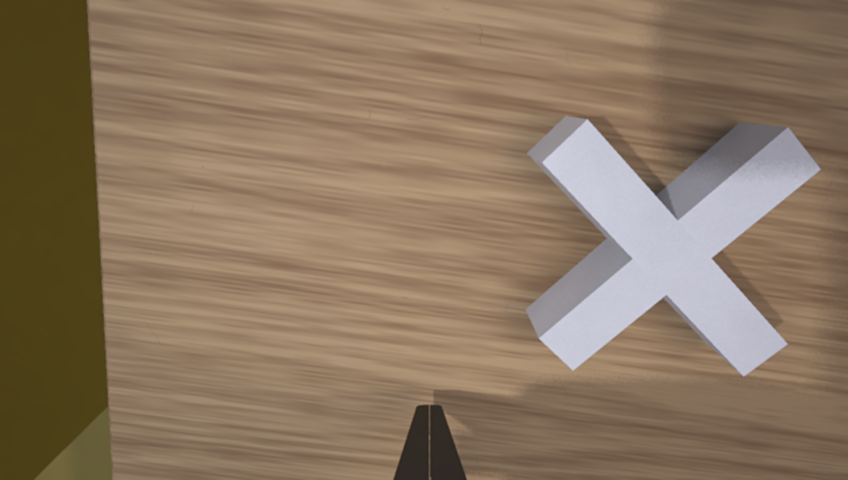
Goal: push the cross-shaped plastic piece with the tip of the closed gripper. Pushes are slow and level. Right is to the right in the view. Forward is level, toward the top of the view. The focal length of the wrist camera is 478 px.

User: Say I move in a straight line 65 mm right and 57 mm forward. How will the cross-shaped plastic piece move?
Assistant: It slides along with almost no turn.

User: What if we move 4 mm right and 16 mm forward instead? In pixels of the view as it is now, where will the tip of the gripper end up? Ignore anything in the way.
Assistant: (441, 373)

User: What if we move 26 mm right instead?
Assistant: (499, 410)

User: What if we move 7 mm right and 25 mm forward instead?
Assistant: (448, 351)
